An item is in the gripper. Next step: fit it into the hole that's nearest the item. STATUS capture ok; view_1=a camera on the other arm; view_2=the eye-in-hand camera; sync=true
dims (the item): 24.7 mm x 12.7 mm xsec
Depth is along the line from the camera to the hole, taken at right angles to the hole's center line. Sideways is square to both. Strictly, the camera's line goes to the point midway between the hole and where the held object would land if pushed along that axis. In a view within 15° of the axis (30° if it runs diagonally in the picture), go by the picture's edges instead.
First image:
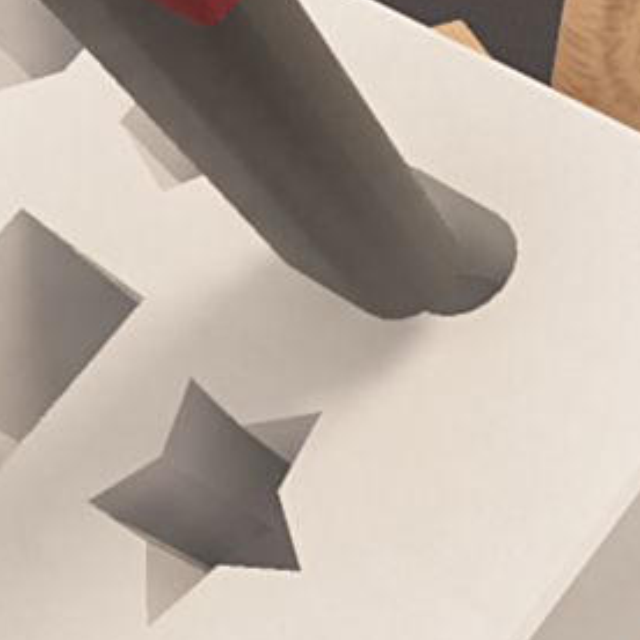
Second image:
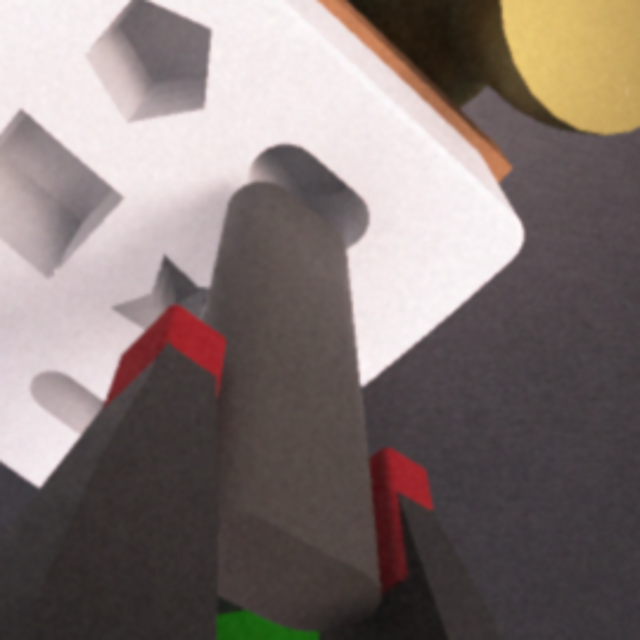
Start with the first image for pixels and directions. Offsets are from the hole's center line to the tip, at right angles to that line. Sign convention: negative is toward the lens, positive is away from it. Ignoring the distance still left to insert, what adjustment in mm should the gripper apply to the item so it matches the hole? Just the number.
1
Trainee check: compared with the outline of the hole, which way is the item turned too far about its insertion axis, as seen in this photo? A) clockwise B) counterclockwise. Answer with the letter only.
B
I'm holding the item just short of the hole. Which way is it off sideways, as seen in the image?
Left.
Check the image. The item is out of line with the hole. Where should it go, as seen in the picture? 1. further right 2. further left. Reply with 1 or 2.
1
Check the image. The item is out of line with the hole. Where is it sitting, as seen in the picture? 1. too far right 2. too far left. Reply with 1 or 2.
2
